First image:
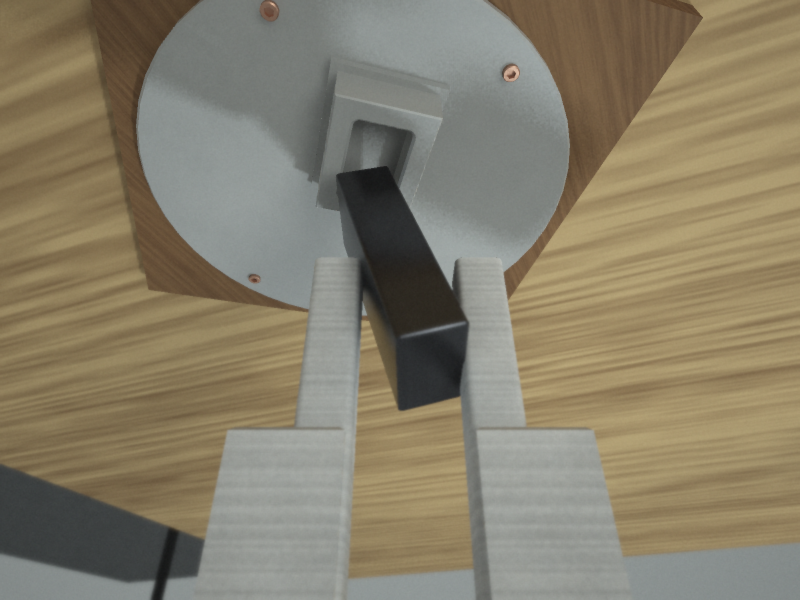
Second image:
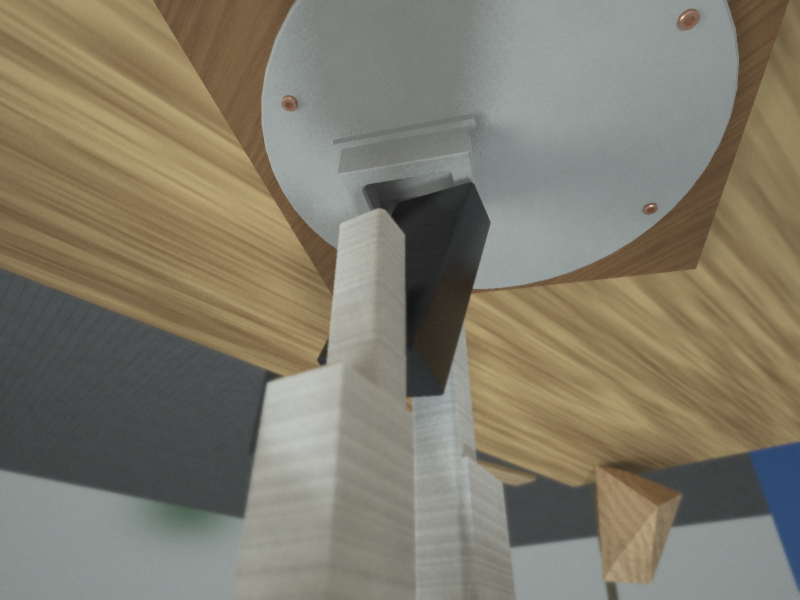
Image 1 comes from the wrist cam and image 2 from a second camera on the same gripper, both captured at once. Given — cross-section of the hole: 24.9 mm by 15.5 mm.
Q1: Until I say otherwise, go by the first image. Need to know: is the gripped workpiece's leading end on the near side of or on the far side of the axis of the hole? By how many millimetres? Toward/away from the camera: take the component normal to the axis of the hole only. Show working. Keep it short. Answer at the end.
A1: The first image: tip at (365, 207), hole at (373, 167)
The second image: tip at (443, 213), hole at (412, 200)
Let g be the gap along the axis, d the offset away from the first image's camera, and s the offset to the right in the first image
s ≈ -2.0 mm
In the first image it looks 10.7 mm out along the axis: 0.61 g + 0.8 d + 0.01 s = 10.7
In the second image it looks 3.2 mm out along the axis: 0.69 g - 0.3 d - 0.66 s = 3.2
Solving: g = 6.4 mm, d = 8.5 mm
So: Far side, 8.5 mm
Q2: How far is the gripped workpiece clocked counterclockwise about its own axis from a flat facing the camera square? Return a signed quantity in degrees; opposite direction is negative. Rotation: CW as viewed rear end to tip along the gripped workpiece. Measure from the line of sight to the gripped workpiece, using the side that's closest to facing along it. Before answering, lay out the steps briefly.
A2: Across its tip, its midline runs from (339, 211) to (389, 203)
Square to the camera, that would run from (341, 217) to (388, 197)
So it's rolled about 15° clockwise
So: -15
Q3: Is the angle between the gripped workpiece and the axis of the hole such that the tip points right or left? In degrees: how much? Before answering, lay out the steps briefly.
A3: Tip at (365, 207)
50 mm back along its center line: (419, 339)
If it were straight, that would be at (357, 365)
The difference has a component of 59.6 px right
At about 4.78 px/mm, that's 59.6 / 4.78 = 12.5 mm
Its rear end leans asin(12.5 / 50) = 14° that way, so its tip points left
So: Left, 14 degrees
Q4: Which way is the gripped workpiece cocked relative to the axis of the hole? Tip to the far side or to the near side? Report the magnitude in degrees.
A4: Far side, 9 degrees
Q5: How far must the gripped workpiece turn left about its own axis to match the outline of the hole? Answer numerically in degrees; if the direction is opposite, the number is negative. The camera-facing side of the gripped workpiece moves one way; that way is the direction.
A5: -15
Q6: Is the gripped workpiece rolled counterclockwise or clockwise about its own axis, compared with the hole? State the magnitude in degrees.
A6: Counterclockwise, 15 degrees
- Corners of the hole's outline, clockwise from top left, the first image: (354, 120), (414, 133), (390, 206), (337, 196)
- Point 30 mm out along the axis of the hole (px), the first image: (371, 247)
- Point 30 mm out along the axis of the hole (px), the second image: (409, 283)
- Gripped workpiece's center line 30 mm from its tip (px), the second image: (415, 284)
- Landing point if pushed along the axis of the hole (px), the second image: (443, 196)
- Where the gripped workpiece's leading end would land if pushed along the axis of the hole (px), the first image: (365, 191)
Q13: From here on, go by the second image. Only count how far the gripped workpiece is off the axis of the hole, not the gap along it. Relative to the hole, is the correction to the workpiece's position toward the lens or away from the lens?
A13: Away from the lens
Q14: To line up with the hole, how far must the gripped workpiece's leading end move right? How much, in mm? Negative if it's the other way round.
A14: -8.7
